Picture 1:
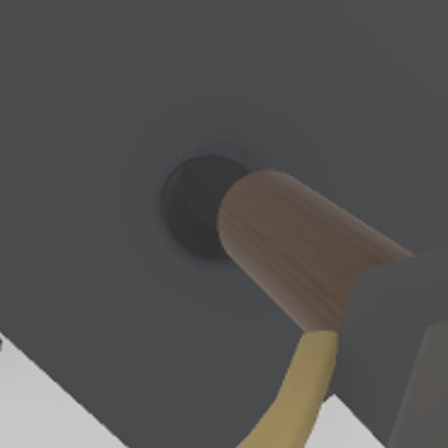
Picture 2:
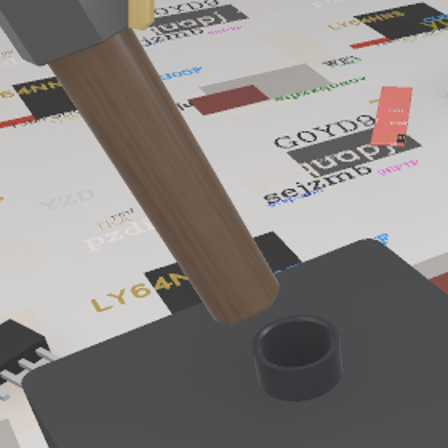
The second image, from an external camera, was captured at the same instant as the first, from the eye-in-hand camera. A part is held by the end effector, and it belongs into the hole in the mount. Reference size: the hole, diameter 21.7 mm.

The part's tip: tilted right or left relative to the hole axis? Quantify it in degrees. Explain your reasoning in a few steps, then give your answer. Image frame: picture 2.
Tip at (249, 304)
50 mm back along its center line: (156, 153)
If it were straight, that would be at (219, 148)
The difference has a component of 64.3 px left
At about 4.18 px/mm, that's 64.3 / 4.18 = 15.4 mm
Its tail end leans asin(15.4 / 50) = 18° that way, so its tip points right
=> 18° right

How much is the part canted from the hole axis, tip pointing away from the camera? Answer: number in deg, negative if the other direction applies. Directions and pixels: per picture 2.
-8
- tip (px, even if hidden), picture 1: (265, 220)
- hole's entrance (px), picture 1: (215, 210)
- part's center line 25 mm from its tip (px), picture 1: (303, 251)
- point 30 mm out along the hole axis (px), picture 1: (198, 242)
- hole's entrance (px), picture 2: (296, 341)
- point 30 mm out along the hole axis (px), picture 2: (283, 259)
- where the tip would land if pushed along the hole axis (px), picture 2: (256, 341)
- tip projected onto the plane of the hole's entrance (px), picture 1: (269, 207)

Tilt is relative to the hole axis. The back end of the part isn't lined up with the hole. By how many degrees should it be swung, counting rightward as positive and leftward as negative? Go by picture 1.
-19°
